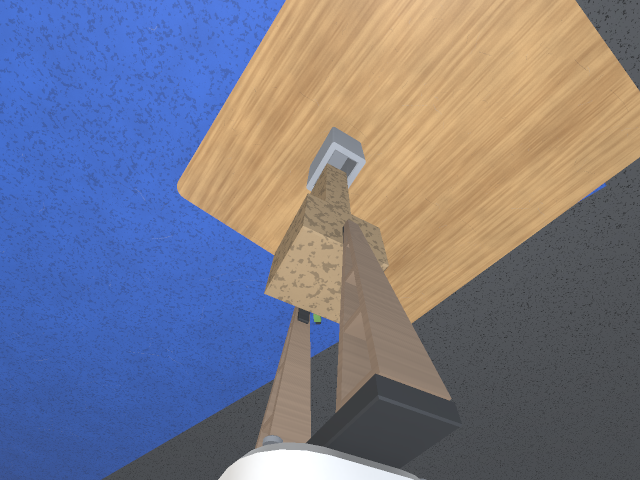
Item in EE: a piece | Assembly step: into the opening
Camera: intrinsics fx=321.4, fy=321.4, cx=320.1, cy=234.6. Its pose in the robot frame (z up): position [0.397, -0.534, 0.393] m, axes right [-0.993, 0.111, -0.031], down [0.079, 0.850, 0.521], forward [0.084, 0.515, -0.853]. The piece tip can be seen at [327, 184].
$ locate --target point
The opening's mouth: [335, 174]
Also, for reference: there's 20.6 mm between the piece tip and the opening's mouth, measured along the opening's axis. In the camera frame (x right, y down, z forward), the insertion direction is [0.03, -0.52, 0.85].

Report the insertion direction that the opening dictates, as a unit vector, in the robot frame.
[0.00, 0.00, -1.00]
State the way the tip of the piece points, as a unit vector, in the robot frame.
[0.00, 0.00, -1.00]
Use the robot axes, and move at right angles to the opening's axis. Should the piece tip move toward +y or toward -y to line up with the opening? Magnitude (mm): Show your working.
Move to the right ≈ 7.5 mm, along [-0.99, 0.10, 0.00]
Move further from the camera ≈ -1.2 mm, along [0.10, 0.99, 0.00]
y: 7.5 × 0.1 + -1.2 × 0.99 = -0.4 mm
So: 0.4 mm -y
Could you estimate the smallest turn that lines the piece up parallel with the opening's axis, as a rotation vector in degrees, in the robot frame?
[0, 0, 0]
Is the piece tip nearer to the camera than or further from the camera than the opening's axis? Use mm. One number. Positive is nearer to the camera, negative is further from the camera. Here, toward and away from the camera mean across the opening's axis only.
-1.2
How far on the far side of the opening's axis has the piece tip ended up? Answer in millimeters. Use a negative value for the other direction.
+1.2
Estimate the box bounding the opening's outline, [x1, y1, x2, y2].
[314, 150, 357, 197]
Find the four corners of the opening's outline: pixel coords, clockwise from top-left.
[335, 150], [357, 163], [335, 197], [314, 186]
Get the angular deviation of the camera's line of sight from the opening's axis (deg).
21
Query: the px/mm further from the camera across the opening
1.0
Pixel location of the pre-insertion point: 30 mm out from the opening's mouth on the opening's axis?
[335, 187]
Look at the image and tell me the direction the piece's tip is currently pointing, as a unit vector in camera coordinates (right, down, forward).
[0.03, -0.52, 0.85]
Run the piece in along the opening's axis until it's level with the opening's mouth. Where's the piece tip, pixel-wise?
[327, 176]
